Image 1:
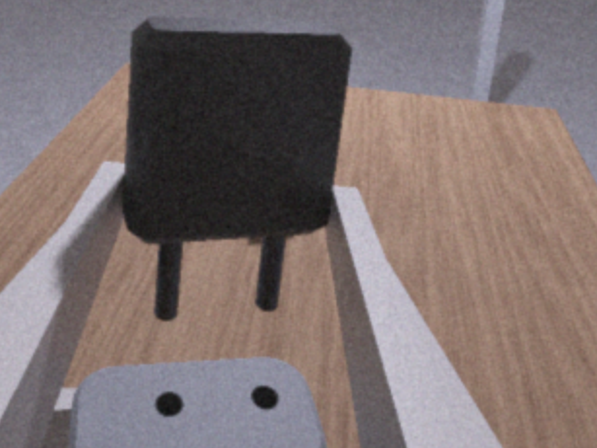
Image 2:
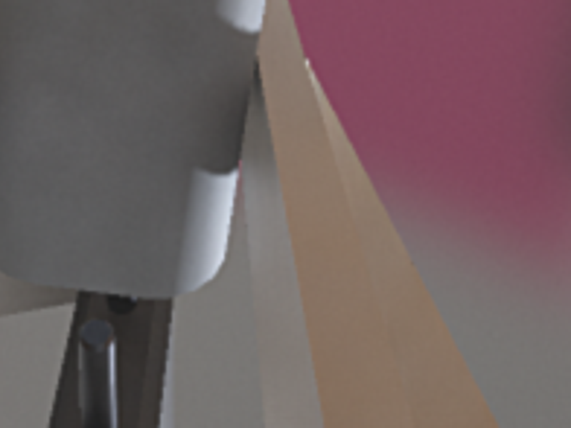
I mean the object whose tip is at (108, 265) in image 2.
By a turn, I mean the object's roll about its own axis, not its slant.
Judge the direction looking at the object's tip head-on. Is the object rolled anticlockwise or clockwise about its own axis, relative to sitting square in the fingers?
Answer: clockwise

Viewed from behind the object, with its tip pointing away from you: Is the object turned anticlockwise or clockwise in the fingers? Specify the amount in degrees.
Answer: 17.7° anticlockwise

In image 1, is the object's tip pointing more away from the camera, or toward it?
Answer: away
